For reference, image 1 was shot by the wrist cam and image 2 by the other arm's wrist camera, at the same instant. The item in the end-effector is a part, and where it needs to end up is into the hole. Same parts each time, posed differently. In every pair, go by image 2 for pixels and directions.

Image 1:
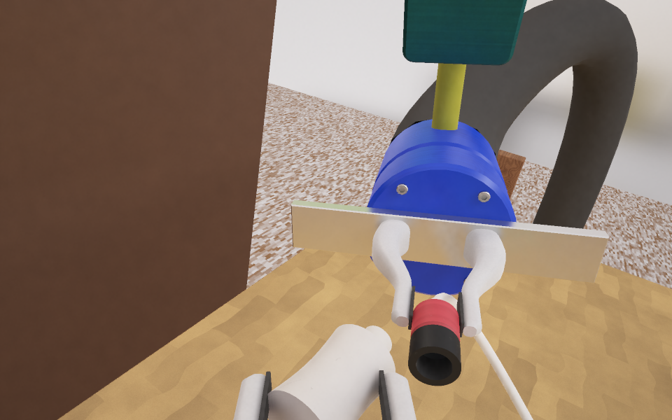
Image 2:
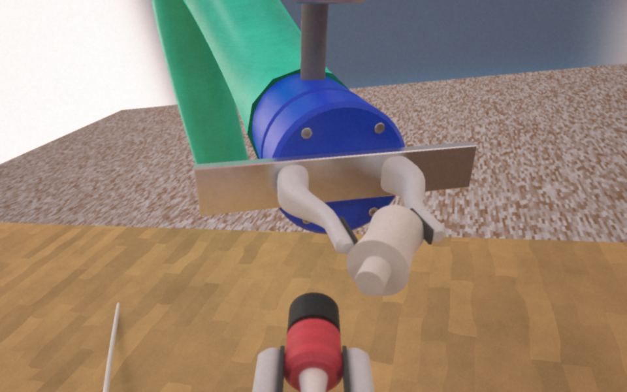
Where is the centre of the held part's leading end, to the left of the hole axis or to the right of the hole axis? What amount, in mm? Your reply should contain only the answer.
Right, 17.3 mm

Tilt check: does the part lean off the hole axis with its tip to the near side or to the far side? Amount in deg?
Near side, 3.1°

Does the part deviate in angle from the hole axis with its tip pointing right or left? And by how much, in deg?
Left, 23.2°

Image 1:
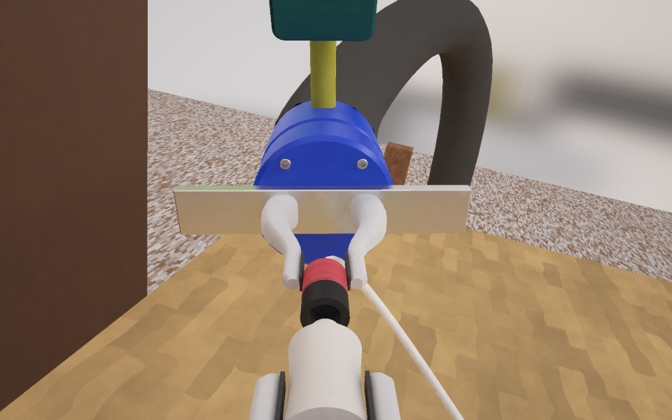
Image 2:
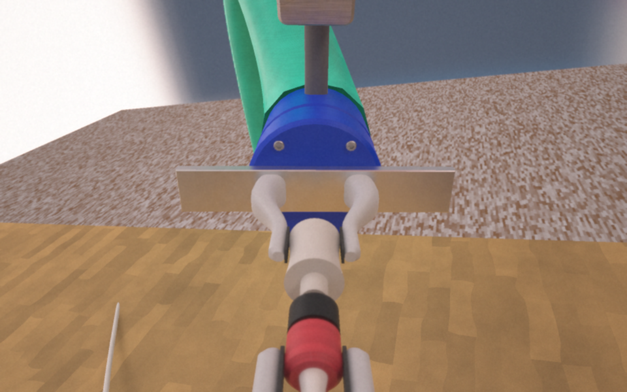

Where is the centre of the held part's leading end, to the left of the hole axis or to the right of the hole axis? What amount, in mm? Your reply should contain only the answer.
0.0 mm

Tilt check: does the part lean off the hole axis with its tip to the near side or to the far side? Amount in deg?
0.0°

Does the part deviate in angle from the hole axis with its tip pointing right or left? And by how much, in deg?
0.0°

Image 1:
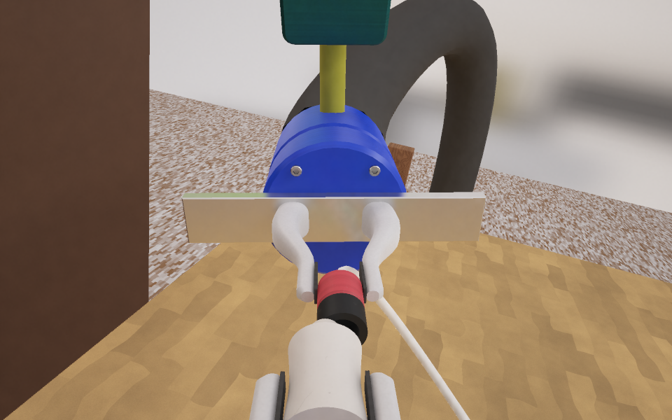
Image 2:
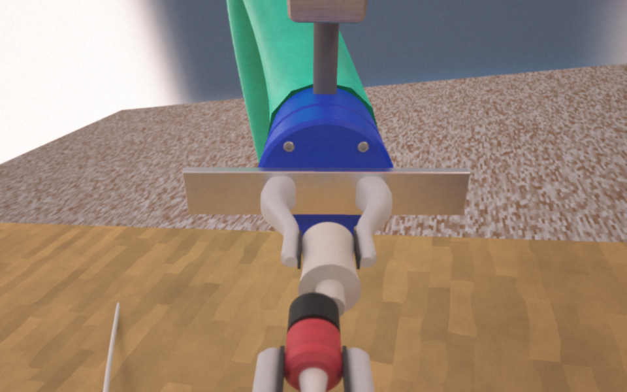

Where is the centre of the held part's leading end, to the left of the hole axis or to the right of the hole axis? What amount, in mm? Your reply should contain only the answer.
Right, 5.1 mm

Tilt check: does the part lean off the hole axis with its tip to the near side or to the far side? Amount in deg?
0.0°

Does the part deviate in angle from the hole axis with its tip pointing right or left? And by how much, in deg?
0.0°

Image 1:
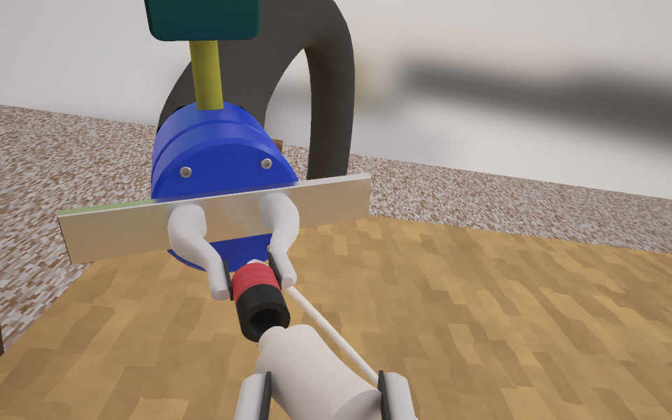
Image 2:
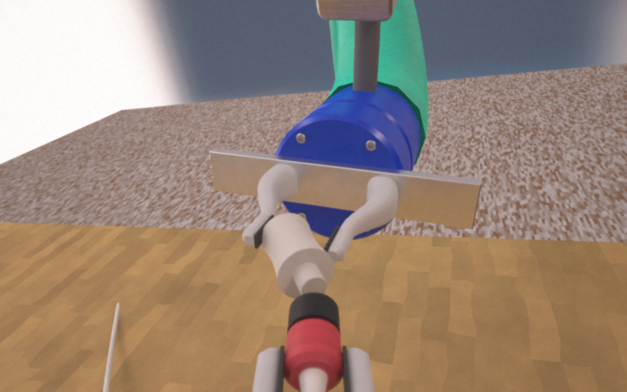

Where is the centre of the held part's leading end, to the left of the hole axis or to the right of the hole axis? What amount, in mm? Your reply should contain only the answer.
0.0 mm

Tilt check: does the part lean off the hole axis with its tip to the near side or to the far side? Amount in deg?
Near side, 0.8°

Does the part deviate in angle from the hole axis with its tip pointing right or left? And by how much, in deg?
Right, 18.9°

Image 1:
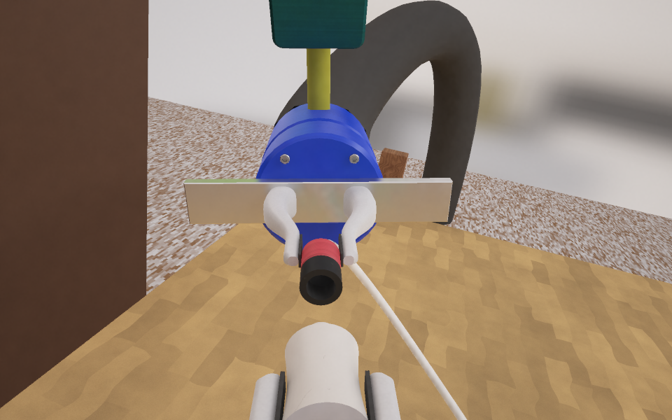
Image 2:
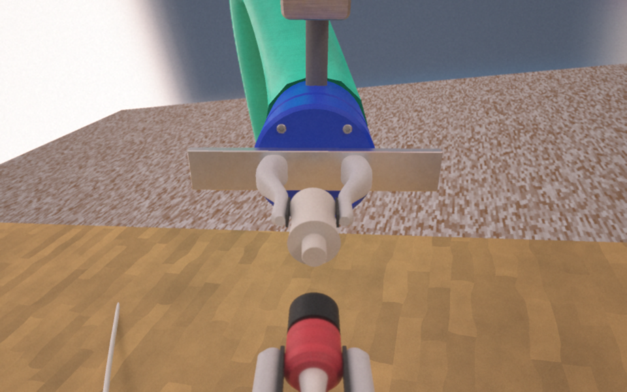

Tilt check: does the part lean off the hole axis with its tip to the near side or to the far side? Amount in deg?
Far side, 2.5°

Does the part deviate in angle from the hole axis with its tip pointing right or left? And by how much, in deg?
Right, 1.5°

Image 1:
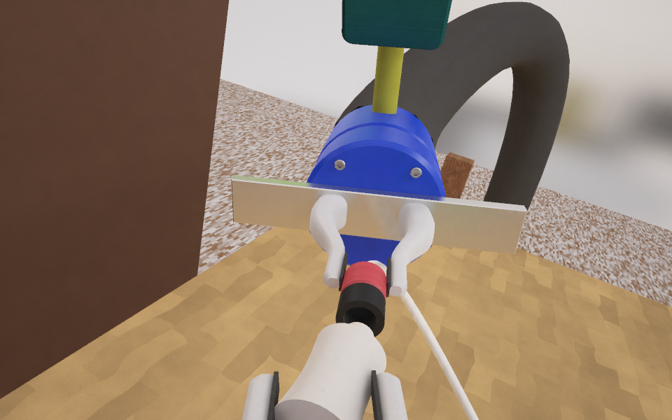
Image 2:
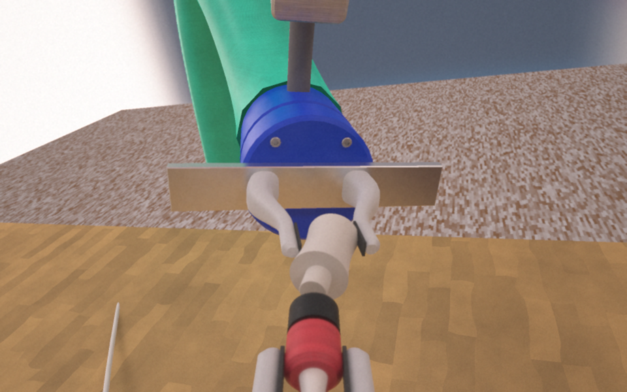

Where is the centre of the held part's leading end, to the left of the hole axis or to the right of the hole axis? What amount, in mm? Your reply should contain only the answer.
Left, 0.4 mm

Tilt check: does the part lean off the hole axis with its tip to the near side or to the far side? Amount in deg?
Near side, 0.1°

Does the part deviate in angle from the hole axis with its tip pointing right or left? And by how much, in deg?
Left, 12.7°
